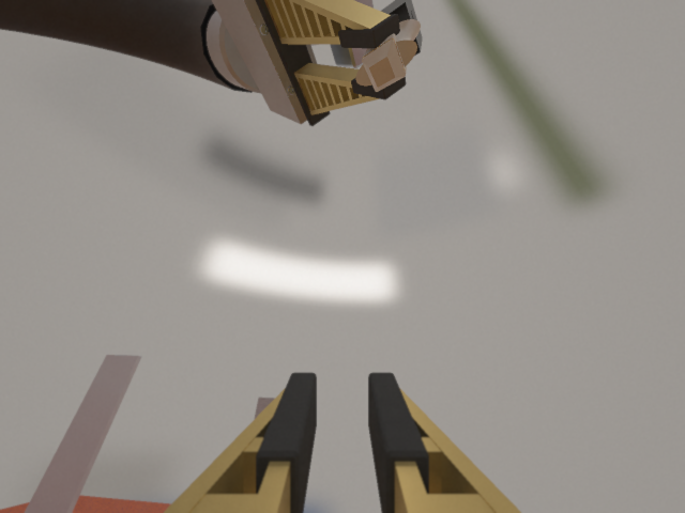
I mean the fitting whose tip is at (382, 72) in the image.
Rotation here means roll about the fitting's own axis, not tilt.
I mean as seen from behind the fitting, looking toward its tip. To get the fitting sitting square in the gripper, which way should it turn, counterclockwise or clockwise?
counterclockwise
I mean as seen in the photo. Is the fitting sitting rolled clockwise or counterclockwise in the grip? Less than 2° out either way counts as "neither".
counterclockwise
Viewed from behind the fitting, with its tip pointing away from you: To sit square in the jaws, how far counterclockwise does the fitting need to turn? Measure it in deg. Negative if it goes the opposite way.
14
